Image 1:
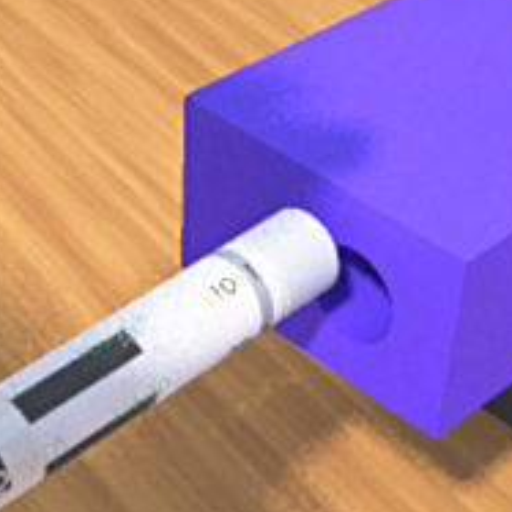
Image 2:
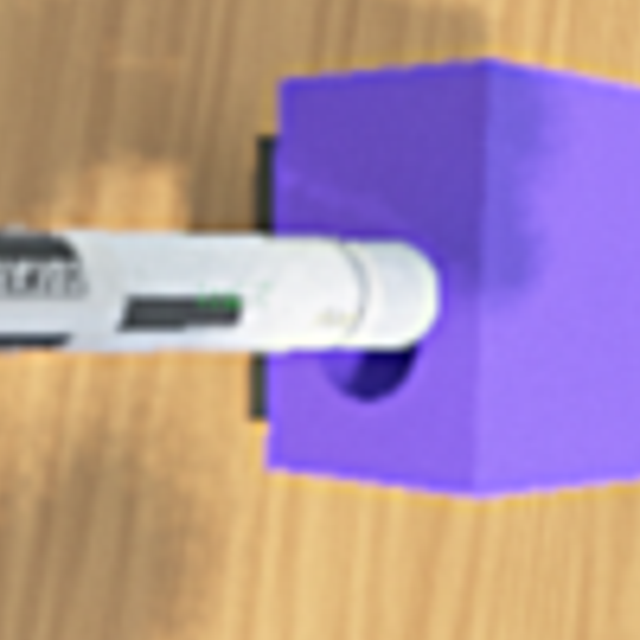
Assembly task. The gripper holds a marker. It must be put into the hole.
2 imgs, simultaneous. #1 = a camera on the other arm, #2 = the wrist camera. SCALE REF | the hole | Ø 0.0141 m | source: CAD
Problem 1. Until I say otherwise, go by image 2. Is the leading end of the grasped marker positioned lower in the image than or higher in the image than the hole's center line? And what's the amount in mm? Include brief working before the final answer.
Leading end at (398, 294), hole at (366, 342)
Gap along the axis ≈ 2.3 mm
Pushed straight in, it lands at (409, 294)
Its miss has a component of 48.3 px up in the image
Scale that way ≈ 8.65 px/mm
Offset = 48.3 / 8.65 = 5.6 mm
Final answer: Higher, 5.6 mm

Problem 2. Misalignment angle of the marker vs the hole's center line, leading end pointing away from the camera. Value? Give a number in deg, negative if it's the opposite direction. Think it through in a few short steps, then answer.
Leading end at (398, 294)
50 mm back along its center line: (71, 291)
If it were straight, that would be at (84, 285)
The difference has a component of 13.1 px away from the camera
At about 7.57 px/mm, that's 13.1 / 7.57 = 1.7 mm
Its rear end leans asin(1.7 / 50) = 2° that way, so its leading end points toward the camera
Final answer: -2

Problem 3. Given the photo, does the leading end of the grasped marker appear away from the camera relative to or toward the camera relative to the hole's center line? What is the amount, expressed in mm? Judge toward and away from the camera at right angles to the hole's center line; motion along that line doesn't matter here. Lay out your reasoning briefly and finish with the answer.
Image 2: leading end at (398, 294), hole at (366, 342)
Image 1: leading end at (310, 246), hole at (351, 294)
Let g be the gap along the axis, d the offset away from image 2's camera, and s the offset downward in image 2
s ≈ -5.6 mm
In image 2 it looks -3.5 mm out along the axis: 0.57 g + 0.82 d + 0.02 s = -3.5
In image 1 it looks 1.2 mm out along the axis: 0.79 g + 0.48 d - 0.39 s = 1.2
Solving: g = 2.2 mm, d = -5.7 mm
Final answer: Toward, 5.7 mm

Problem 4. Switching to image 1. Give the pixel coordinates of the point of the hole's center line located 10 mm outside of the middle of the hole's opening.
(297, 328)

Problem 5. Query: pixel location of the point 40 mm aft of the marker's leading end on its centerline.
(71, 399)

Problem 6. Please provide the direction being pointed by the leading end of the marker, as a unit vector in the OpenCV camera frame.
[0.70, -0.48, 0.53]

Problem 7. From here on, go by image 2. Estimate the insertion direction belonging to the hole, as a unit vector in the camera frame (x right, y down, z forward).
[0.77, 0.01, 0.64]

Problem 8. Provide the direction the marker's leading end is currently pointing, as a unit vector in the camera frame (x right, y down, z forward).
[0.79, -0.01, 0.61]

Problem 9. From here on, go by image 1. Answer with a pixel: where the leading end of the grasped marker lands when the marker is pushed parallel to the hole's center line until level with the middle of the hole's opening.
(322, 239)

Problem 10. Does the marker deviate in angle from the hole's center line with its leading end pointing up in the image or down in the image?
Up
